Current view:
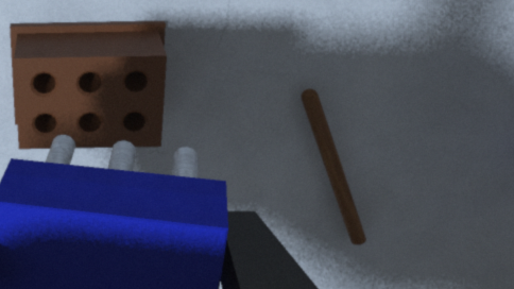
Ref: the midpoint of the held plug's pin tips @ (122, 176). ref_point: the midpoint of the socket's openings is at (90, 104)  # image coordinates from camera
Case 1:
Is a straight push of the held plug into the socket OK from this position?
Not yet. Swing the held plug's tail end 11 degrees right, pivoting on its leading end. Move the held plug 5 mm left and 7 mm farther from the camera. Then push it straight in.

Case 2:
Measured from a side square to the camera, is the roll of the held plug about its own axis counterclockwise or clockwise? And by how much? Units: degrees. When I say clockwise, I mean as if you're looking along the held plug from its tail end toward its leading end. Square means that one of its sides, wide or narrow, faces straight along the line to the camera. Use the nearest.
Counterclockwise, 6 degrees

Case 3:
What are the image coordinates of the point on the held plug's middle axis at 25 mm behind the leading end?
(107, 258)

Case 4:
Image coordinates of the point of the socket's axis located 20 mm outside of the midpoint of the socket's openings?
(93, 142)

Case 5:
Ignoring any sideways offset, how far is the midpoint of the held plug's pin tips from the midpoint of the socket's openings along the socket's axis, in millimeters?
46 mm

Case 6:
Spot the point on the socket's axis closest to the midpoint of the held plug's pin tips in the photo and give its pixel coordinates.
(100, 207)

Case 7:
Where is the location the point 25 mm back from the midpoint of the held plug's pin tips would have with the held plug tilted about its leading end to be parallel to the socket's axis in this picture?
(135, 258)

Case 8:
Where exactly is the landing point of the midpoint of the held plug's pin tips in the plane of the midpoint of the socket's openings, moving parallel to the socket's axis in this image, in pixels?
(107, 78)
